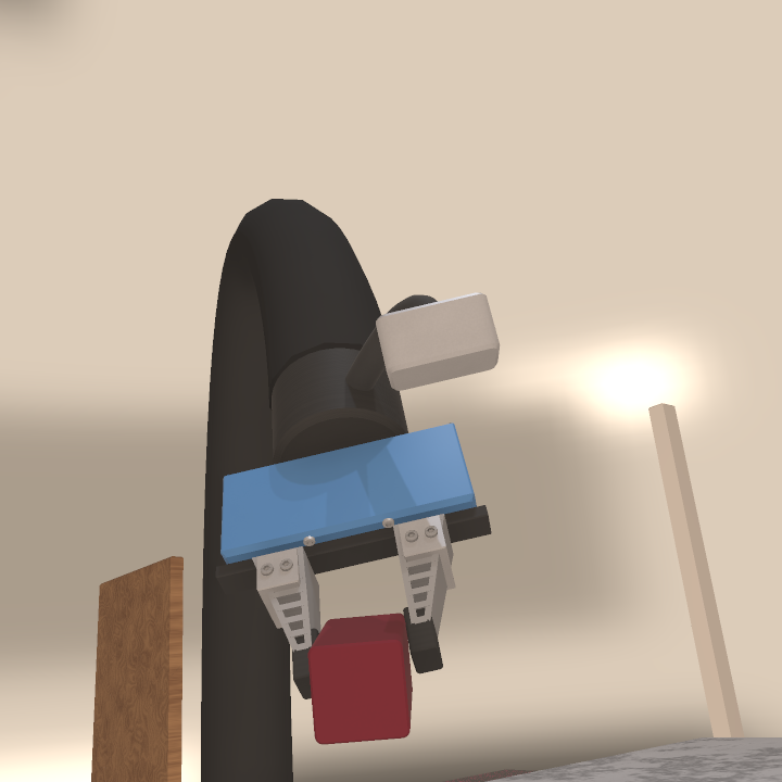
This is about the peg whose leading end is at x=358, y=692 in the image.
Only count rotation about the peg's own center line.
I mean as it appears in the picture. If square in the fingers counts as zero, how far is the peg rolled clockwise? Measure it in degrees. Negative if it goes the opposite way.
+7.6

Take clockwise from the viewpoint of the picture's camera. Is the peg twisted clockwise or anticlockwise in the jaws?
clockwise

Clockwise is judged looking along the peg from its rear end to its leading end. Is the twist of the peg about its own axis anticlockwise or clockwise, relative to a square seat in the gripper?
anticlockwise
